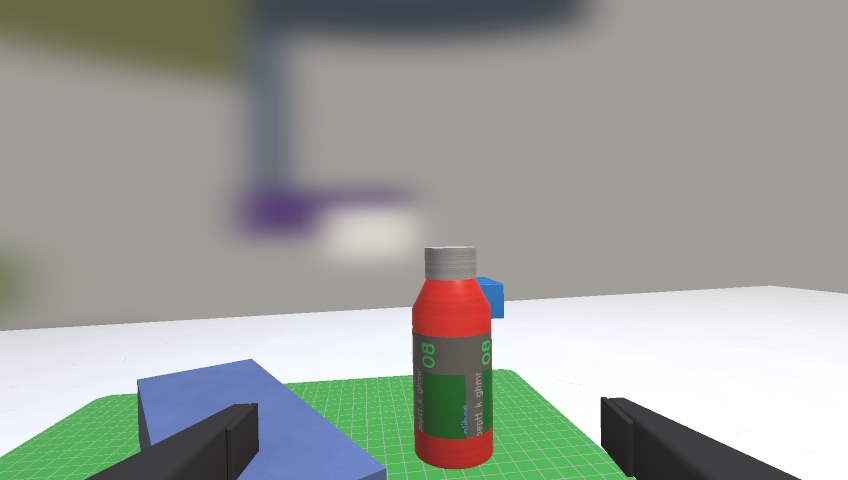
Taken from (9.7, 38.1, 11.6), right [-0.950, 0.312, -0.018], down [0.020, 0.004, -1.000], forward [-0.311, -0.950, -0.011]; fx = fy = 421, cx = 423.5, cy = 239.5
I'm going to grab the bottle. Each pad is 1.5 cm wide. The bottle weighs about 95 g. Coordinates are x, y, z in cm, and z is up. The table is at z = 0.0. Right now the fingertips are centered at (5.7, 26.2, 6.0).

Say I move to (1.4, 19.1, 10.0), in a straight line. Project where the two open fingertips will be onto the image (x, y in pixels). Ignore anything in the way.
(361, 270) and (569, 266)

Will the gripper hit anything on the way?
No

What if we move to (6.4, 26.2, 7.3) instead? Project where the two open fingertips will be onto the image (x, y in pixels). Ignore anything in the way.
(234, 384) and (580, 378)

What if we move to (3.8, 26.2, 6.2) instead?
(325, 408) and (650, 402)

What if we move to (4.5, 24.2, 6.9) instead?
(298, 370) and (587, 365)

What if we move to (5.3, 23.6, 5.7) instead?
(275, 401) and (558, 396)

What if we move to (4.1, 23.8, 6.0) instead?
(310, 391) and (589, 387)

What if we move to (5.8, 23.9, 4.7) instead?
(261, 435) and (552, 430)
